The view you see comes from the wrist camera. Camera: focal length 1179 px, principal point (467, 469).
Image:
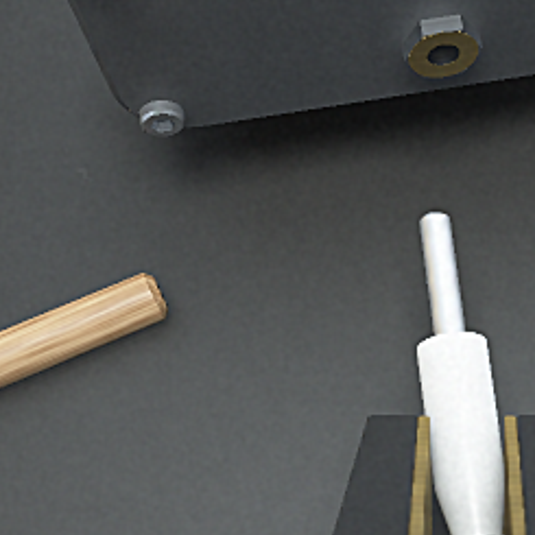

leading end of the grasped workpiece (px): (434, 216)
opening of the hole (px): (443, 54)
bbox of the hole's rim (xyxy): [427, 44, 459, 65]
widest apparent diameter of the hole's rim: 33 px
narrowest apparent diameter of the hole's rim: 20 px
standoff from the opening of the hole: 23.1 mm
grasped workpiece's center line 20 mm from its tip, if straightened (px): (461, 357)
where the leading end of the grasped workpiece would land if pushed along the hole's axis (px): (404, 66)
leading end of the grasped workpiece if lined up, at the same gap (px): (474, 205)
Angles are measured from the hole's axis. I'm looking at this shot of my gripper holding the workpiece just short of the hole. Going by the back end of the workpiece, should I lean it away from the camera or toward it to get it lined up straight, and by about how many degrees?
Toward the camera, 1.7°
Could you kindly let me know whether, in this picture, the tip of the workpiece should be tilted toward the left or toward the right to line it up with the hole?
The tip should be tilted toward the left.
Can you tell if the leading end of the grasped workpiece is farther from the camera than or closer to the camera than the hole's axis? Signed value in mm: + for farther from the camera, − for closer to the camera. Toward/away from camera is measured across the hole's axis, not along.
0.7
